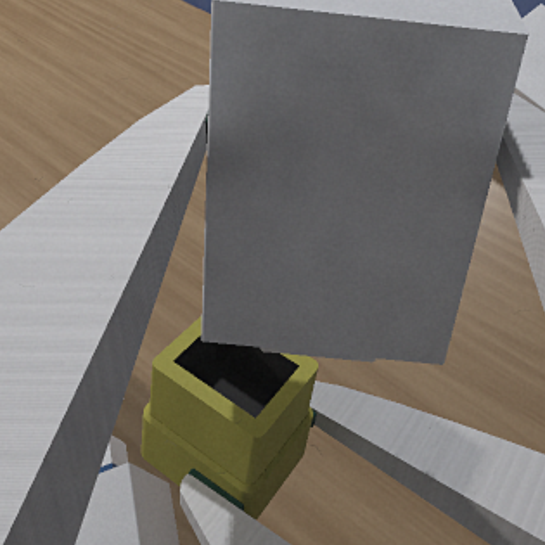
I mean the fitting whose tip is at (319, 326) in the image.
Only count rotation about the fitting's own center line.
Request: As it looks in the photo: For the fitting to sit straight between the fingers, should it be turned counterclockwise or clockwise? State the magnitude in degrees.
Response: Counterclockwise, 0.3°
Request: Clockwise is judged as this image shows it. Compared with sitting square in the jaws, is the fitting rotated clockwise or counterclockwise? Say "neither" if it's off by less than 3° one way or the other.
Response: neither
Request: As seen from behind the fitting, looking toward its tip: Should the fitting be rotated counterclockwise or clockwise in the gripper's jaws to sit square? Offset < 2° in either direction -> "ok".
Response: ok
